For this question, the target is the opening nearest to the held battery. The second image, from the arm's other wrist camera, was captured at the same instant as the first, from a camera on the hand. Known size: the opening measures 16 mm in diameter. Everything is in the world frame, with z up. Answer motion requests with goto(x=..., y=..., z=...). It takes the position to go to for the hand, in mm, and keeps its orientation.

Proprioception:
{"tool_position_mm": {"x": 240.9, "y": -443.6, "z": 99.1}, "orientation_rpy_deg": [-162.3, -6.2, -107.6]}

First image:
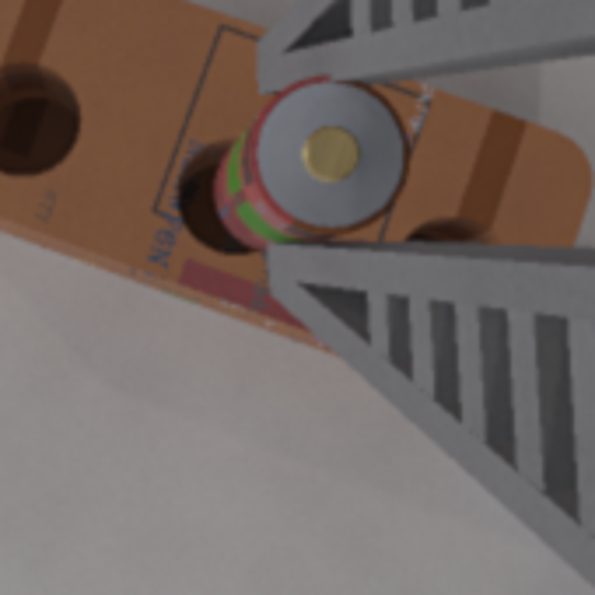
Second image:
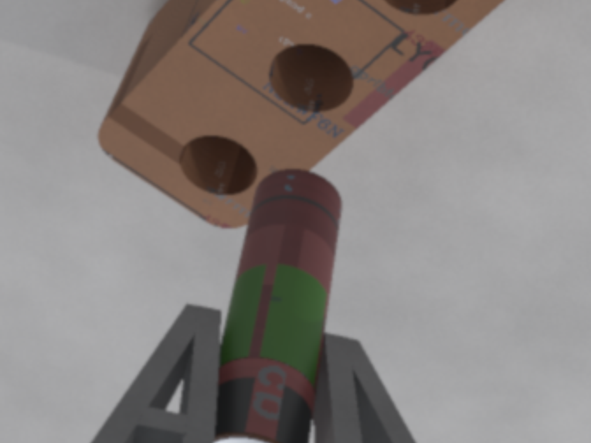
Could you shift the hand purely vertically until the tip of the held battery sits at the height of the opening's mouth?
goto(x=240.9, y=-443.6, z=64.8)

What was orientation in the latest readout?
[-162.3, -6.2, -107.6]

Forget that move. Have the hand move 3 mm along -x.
goto(x=237.9, y=-443.6, z=99.1)
